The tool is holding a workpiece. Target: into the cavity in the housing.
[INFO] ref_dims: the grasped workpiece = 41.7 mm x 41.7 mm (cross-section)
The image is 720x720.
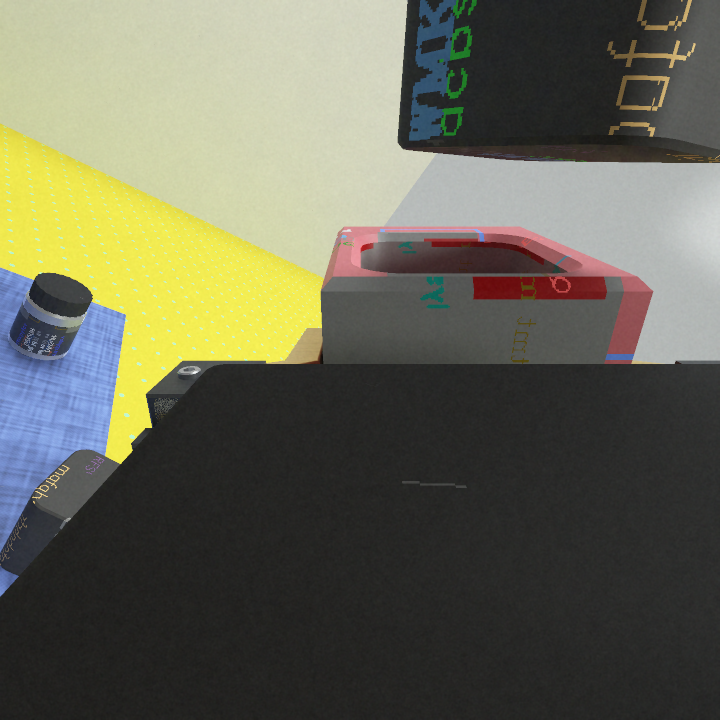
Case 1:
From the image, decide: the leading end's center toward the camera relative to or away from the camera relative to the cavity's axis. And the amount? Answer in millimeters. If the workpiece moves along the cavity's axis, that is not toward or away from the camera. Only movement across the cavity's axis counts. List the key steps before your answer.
Leading end at (556, 155), cavity at (452, 249)
Gap along the axis ≈ 19.7 mm
Pushed straight in, it lands at (534, 274)
Its miss has a component of 20.5 px toward the camera
Scale that way ≈ 1.0 px/mm
Offset = 20.5 / 1.0 = 20.5 mm
Answer: 20.5 mm toward
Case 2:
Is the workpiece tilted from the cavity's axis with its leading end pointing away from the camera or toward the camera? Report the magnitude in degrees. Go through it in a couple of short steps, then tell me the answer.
If it were straight, the workpiece would be seen about 90° from end-on
It's seen about 93° from end-on
Its tail end leans 93 - 90 = 3° away from the camera, so its leading end points toward the camera
Answer: 3° toward
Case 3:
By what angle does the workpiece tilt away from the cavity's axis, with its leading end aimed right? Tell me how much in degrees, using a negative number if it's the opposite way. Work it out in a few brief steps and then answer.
Leading end at (556, 155)
10 mm back along its center line: (571, 83)
If it were straight, that would be at (569, 83)
The difference has a component of 2.5 px right
At about 7.09 px/mm, that's 2.5 / 7.09 = 0.4 mm
Its tail end leans asin(0.4 / 10) = 2° that way, so its leading end points left
Answer: -2
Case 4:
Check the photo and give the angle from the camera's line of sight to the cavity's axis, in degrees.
79
